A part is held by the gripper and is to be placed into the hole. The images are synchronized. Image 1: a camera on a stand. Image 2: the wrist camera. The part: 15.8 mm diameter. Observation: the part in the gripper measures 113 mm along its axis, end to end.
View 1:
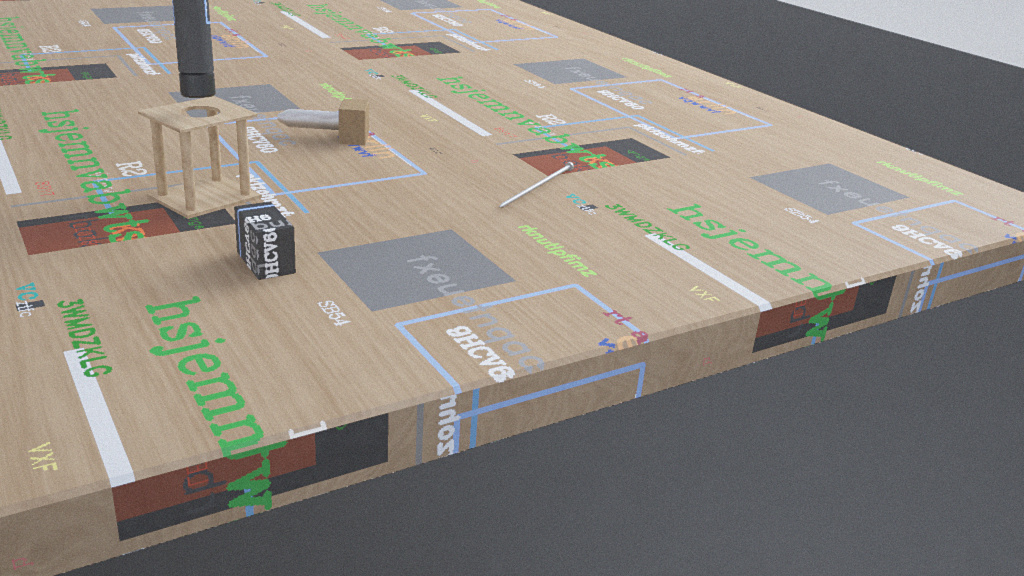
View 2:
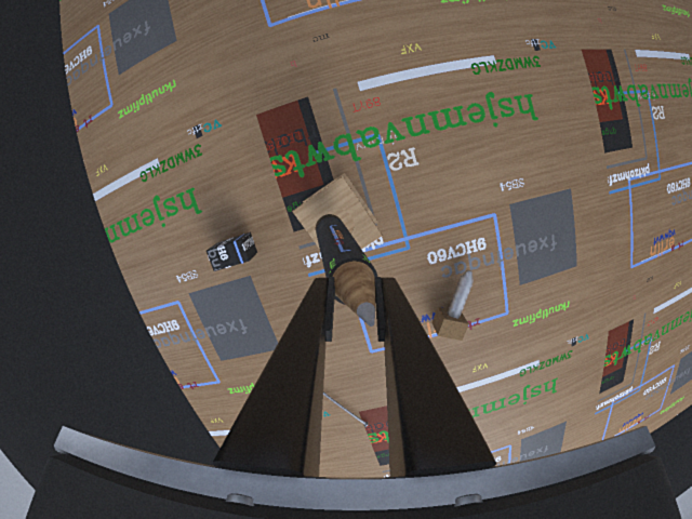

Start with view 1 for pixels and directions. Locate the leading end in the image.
(198, 96)

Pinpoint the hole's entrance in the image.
(200, 111)

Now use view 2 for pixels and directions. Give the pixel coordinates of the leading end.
(329, 228)

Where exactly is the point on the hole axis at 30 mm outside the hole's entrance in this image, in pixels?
(335, 237)

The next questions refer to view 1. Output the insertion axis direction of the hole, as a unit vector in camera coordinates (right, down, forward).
[-0.07, 0.89, 0.46]

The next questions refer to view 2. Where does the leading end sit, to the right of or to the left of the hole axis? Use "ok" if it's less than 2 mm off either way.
Left

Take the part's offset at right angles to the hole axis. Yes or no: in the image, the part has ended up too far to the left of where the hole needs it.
Yes

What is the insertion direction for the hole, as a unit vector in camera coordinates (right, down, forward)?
[0.03, -0.31, 0.95]

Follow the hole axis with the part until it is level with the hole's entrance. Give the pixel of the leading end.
(330, 224)

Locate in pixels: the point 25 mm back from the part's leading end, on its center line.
(333, 238)

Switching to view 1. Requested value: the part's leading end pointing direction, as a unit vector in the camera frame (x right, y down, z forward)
[-0.02, 0.95, 0.32]

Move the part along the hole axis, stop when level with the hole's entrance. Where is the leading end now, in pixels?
(199, 114)

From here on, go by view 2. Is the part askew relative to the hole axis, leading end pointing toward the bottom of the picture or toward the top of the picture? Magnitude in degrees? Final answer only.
Down, 1°

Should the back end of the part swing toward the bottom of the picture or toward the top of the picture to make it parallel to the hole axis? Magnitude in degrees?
Down, 1°

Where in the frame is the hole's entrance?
(338, 224)

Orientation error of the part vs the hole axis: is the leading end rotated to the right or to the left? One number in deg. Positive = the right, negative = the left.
-9

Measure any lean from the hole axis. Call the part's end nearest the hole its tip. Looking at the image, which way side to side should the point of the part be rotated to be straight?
Right
